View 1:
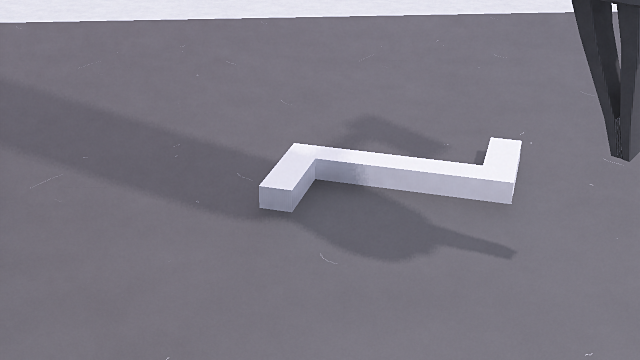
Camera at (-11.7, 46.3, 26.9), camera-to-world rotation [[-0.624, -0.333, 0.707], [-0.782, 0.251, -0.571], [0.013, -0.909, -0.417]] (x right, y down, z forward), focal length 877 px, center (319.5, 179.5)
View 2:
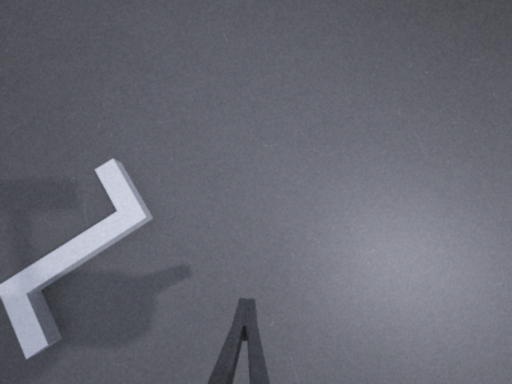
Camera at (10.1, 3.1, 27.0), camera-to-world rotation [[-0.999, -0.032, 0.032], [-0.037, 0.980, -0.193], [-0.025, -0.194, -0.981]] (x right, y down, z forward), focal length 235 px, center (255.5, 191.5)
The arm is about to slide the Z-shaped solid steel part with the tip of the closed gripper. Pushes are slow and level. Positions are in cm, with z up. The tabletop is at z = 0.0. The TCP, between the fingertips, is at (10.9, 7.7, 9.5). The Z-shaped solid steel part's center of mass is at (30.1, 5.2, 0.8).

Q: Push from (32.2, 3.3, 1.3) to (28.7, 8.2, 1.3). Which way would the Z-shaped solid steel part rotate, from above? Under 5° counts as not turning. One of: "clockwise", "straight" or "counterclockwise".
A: counterclockwise
